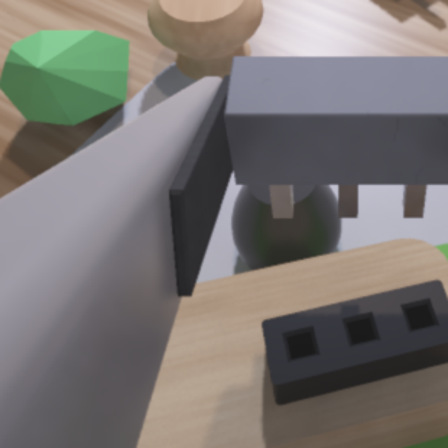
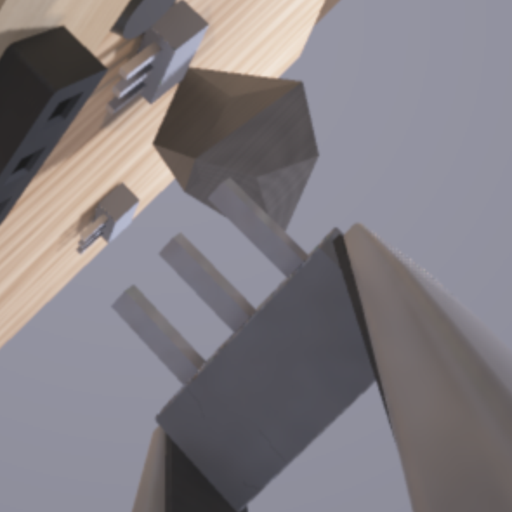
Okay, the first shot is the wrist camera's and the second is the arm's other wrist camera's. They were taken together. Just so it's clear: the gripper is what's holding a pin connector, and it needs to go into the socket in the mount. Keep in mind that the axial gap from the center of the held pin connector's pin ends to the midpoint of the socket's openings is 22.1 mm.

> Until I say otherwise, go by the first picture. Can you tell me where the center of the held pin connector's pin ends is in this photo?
(348, 210)

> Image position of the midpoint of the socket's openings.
(361, 329)

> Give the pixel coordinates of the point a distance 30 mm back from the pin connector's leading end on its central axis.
(348, 99)

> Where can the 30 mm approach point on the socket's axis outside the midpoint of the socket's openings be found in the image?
(363, 244)

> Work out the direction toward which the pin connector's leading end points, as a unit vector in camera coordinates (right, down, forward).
[0.00, 0.71, 0.71]

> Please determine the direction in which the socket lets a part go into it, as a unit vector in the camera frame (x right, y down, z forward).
[0.00, 0.71, 0.71]

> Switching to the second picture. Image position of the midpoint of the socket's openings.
(25, 165)

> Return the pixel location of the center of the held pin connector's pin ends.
(169, 242)

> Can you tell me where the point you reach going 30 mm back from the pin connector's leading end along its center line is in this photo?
(314, 393)

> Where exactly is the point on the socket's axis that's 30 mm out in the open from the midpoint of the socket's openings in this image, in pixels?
(167, 317)

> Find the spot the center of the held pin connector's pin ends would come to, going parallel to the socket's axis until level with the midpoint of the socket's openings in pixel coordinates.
(72, 142)

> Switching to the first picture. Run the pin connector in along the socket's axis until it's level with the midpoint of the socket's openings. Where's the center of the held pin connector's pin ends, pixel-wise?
(348, 272)

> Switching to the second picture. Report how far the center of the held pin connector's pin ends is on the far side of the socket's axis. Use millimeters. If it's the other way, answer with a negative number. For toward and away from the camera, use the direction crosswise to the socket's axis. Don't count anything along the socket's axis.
10.0

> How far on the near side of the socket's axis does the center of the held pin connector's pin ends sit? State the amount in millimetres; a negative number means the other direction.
-10.0

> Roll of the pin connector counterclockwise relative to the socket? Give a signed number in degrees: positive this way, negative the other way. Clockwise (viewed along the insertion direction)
-14

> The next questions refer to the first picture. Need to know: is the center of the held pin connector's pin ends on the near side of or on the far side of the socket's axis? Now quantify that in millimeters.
far side, 12.3 mm

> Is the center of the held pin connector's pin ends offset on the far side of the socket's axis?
yes
